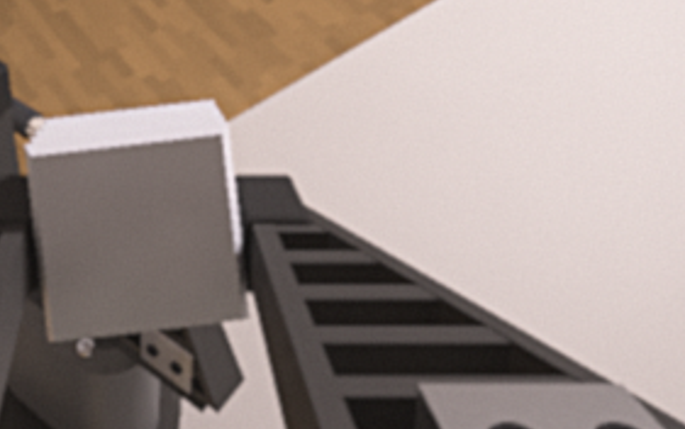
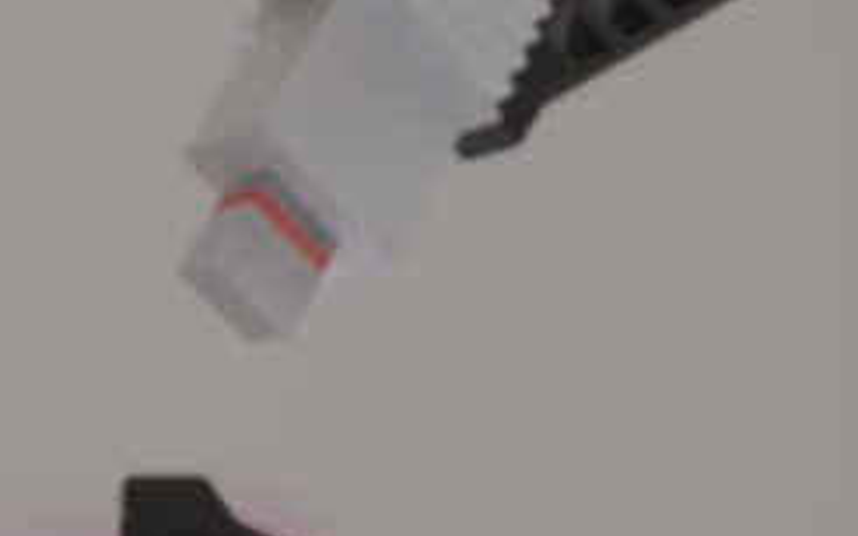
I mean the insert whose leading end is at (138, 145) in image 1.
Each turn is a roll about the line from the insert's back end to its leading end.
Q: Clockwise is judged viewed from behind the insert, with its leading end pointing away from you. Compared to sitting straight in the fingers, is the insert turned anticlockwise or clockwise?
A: anticlockwise
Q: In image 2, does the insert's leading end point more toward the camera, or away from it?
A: toward
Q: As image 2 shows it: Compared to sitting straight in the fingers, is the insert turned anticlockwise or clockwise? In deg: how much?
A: clockwise, 7°
